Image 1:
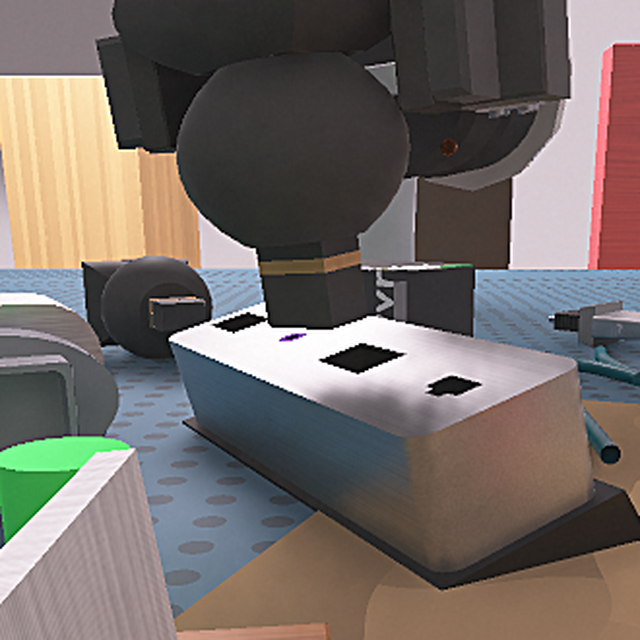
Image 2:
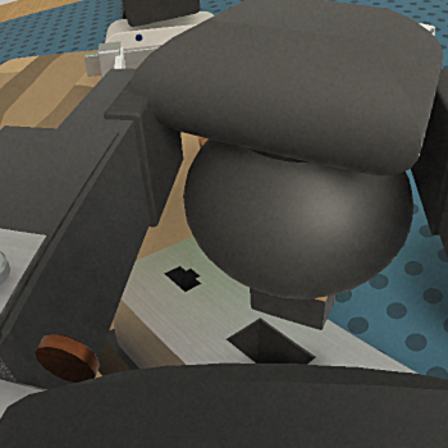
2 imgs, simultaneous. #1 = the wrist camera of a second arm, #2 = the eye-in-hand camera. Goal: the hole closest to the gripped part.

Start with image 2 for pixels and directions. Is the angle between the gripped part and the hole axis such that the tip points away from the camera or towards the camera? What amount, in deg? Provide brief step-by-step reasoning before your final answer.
Tip at (294, 305)
50 mm back along its center line: (298, 161)
If it were straight, that would be at (314, 150)
The difference has a component of 10.6 px towards the camera
At about 1.85 px/mm, that's 10.6 / 1.85 = 5.7 mm
Its tail end leans asin(5.7 / 50) = 7° that way, so its tip points away from the camera
Final answer: away, 7°

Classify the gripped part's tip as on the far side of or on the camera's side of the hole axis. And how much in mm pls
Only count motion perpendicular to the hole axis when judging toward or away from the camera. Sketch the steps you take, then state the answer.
Image 2: tip at (294, 305), hole at (270, 348)
Image 1: tip at (318, 323), hole at (360, 357)
Let g be the gap along the axis, d the offset away from image 2's camera, and s the offset to the right in image 2
s ≈ 5.2 mm
In image 2 it looks 13.6 mm out along the axis: 0.66 g + 0.75 d - 0.02 s = 13.6
In image 1 it looks 10.5 mm out along the axis: 0.96 g - 0.25 d + 0.12 s = 10.5
Solving: g = 12.2 mm, d = 7.5 mm
Final answer: far side, 7.5 mm

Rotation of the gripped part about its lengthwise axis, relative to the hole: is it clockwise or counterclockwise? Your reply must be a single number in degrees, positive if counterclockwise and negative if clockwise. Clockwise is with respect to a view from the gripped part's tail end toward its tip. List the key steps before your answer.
Across its tip, its midline runs from (261, 295) to (327, 314)
Matched to the hole, that would run from (268, 287) to (321, 323)
So it's rolled about 21° counterclockwise
Final answer: 21

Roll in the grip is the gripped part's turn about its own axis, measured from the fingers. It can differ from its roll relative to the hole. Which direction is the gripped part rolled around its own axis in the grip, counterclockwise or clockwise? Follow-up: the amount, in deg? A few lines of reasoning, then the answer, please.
Across its tip, its midline runs from (261, 295) to (327, 314)
Square in the fingers, that would run from (258, 303) to (329, 305)
So it's rolled about 20° clockwise
Final answer: clockwise, 20°

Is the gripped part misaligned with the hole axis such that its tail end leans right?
no

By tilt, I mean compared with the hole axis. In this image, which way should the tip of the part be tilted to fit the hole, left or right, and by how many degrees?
Left, 4 degrees

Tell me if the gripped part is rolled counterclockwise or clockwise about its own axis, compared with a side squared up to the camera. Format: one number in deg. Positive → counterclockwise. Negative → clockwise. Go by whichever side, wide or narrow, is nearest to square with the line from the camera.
-19

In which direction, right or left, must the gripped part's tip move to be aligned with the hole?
left

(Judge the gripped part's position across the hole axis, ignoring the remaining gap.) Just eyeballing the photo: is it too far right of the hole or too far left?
It's too far right.
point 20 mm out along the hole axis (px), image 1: (341, 281)
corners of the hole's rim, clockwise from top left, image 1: (318, 360), (361, 343), (404, 354), (358, 373)
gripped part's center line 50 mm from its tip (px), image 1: (285, 104)
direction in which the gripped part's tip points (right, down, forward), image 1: [0.12, 0.94, 0.33]
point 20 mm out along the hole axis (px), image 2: (275, 300)
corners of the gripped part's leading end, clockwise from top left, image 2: (269, 281), (334, 299), (320, 330), (253, 309)
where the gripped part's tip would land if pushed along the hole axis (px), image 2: (290, 333)
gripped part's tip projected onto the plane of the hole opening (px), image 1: (330, 370)
